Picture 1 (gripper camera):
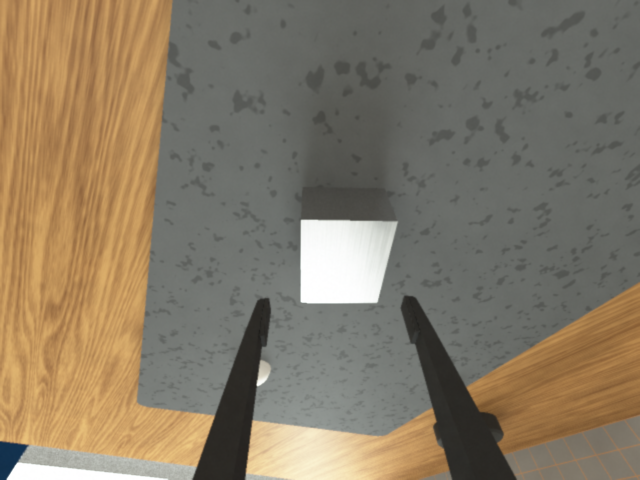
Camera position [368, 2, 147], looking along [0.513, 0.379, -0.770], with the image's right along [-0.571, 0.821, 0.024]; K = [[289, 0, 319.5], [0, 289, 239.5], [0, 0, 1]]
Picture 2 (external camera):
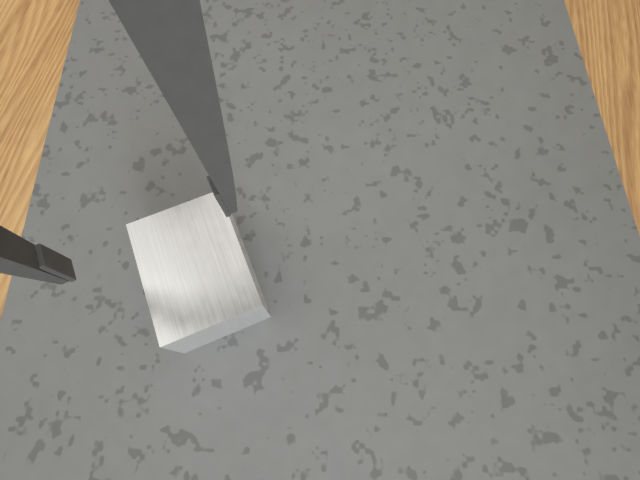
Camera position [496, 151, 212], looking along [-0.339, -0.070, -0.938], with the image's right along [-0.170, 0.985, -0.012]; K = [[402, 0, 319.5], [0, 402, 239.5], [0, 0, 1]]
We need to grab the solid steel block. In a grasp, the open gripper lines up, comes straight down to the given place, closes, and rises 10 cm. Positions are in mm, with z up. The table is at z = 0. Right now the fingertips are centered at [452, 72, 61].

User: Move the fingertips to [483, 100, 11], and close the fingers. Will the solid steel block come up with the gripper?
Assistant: No.

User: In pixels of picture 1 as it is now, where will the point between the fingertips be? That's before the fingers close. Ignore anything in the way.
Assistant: [336, 281]

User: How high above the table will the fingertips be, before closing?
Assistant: 11 mm

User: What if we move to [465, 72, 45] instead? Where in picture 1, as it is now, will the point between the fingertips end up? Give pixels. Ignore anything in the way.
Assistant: [319, 289]

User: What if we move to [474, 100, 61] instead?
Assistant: [352, 341]

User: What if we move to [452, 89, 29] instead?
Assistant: [355, 268]

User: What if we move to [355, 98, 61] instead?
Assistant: [574, 172]

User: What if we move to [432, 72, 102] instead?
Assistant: [382, 368]

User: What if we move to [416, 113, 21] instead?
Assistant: [426, 236]

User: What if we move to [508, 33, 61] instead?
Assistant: [211, 333]

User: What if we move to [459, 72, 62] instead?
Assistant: [327, 311]
